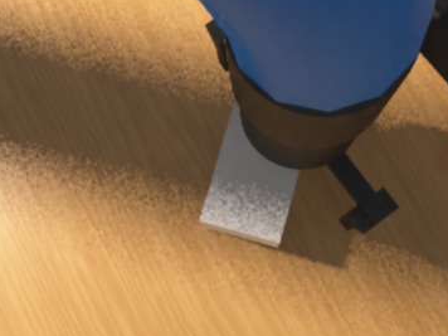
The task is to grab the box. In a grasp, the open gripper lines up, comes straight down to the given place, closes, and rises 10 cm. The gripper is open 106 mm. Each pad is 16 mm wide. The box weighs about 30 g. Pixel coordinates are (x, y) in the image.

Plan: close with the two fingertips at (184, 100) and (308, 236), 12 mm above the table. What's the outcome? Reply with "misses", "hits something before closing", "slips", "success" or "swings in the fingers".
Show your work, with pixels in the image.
Way in: clear.
The fingers overlap it by 28 mm from their tips.
Width at the pads: 52 mm
Once gripped, the pads press on it about 15° from head-on.
Weight: about 30 g
Center of mass: (257, 176), 1 mm horizontally from the middle of where it's gripped
The pads can hold that.
Answer: success
